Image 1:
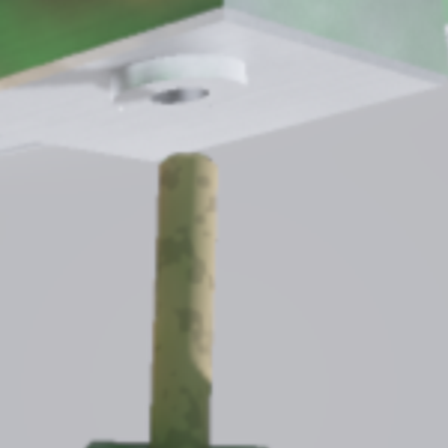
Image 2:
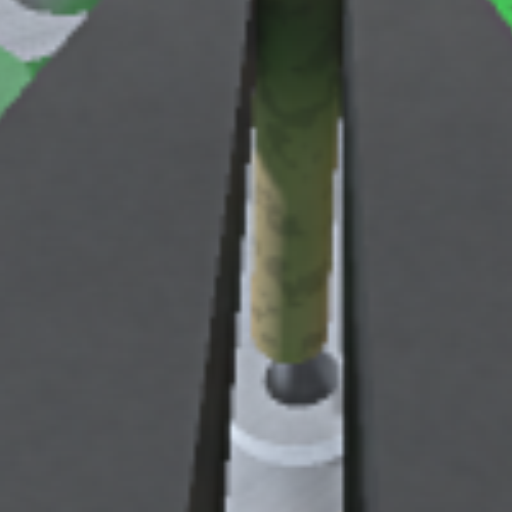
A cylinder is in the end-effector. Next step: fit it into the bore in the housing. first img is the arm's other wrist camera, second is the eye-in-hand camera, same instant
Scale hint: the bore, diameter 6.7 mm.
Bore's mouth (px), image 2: (302, 376)
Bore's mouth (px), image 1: (179, 96)
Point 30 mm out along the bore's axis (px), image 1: (209, 366)
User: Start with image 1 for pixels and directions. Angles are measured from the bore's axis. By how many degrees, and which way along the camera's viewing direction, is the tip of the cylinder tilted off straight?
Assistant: 7° away from the camera
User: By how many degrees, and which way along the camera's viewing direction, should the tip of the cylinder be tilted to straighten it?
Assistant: 7° toward the camera
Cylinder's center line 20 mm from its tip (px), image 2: (294, 183)
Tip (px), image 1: (188, 158)
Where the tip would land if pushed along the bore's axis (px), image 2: (300, 399)
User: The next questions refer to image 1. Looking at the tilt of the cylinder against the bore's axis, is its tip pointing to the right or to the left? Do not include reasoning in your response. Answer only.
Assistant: Right
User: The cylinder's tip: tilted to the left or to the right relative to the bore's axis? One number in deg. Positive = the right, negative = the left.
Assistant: +8
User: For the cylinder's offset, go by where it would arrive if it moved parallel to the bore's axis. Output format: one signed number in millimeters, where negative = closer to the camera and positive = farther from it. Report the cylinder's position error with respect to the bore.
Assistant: -2
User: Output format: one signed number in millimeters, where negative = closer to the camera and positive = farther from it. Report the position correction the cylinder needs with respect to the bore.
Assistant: 2
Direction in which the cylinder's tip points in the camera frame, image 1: [0.03, -0.98, 0.18]
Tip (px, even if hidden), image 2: (289, 338)
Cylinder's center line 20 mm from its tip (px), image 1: (182, 339)
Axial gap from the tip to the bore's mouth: 8 mm
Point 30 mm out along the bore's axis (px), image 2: (259, 118)
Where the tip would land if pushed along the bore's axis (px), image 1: (181, 90)
